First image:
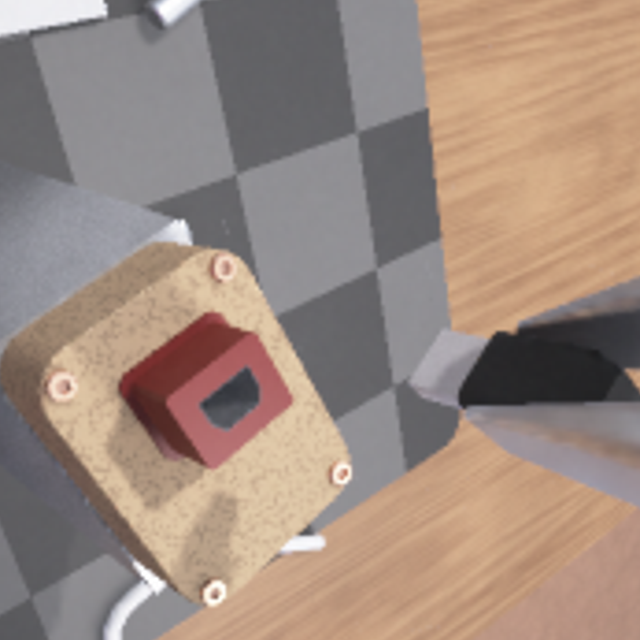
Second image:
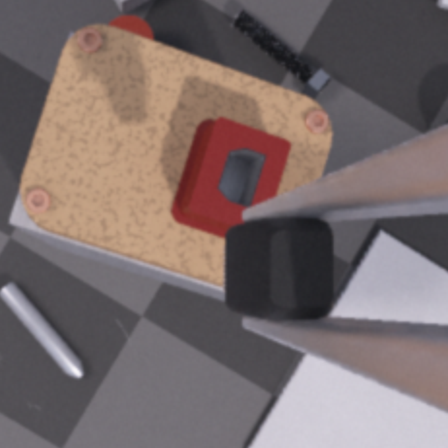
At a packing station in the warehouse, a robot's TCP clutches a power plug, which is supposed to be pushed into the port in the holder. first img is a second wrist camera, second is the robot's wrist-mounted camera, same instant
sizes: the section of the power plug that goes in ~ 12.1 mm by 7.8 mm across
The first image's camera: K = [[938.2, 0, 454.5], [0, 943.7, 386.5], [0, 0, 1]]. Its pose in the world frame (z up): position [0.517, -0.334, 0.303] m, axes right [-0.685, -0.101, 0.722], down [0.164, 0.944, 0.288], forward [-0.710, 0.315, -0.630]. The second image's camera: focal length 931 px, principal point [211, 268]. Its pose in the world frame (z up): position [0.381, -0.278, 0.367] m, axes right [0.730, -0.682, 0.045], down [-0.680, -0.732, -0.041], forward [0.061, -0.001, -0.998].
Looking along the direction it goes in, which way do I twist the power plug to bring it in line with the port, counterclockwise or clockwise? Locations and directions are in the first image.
Twist it 18° clockwise.
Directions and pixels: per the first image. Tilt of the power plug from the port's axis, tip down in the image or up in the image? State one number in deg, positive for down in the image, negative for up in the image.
0
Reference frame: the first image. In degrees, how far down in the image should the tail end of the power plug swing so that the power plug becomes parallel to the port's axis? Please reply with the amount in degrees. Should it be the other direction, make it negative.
0
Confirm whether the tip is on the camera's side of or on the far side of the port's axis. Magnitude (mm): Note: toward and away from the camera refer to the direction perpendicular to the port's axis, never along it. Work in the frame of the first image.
Far side, 14.4 mm
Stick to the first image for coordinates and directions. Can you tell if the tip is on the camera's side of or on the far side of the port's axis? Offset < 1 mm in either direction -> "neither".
Far side
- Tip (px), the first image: [436, 367]
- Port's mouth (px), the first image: [233, 401]
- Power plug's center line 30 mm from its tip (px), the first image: [560, 399]
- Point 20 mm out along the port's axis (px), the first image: [289, 422]
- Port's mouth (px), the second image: [240, 175]
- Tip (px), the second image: [243, 268]
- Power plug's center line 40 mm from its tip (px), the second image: [299, 268]
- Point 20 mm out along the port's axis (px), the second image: [260, 166]
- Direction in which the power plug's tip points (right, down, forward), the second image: [-0.17, 0.00, 0.98]
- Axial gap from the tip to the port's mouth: 38.2 mm
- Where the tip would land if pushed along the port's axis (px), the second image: [208, 268]
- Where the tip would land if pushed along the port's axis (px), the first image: [315, 336]
